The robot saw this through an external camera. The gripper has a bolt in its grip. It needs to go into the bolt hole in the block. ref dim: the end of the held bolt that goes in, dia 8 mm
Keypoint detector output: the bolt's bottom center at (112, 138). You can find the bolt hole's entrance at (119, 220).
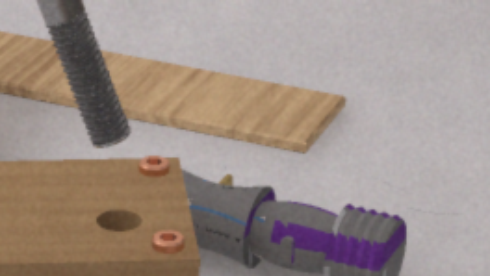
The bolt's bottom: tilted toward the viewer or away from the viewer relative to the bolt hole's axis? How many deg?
5° toward
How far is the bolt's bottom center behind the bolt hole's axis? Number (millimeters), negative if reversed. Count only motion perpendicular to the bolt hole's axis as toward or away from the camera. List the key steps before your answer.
Bottom at (112, 138), bolt hole at (119, 220)
Gap along the axis ≈ 19.2 mm
Pushed straight in, it lands at (111, 230)
Its miss has a component of 10.1 px toward the viewer
Scale that way ≈ 2.47 px/mm
Offset = 10.1 / 2.47 = 4.1 mm
Final answer: -4.1
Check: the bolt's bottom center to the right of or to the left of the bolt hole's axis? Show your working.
Bottom at (112, 138), bolt hole at (119, 220)
Gap along the axis ≈ 19.2 mm
Pushed straight in, it lands at (111, 230)
Its miss has a component of 7.8 px to the left
Scale that way ≈ 5.24 px/mm
Offset = 7.8 / 5.24 = 1.5 mm
Final answer: Left
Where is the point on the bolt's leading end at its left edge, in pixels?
(92, 145)
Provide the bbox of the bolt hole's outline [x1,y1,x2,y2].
[96, 209, 142, 231]
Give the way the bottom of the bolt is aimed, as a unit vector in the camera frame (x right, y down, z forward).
[0.33, 0.83, 0.46]
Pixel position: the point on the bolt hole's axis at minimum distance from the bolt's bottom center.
(120, 129)
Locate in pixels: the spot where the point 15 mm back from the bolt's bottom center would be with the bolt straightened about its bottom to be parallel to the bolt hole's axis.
(112, 63)
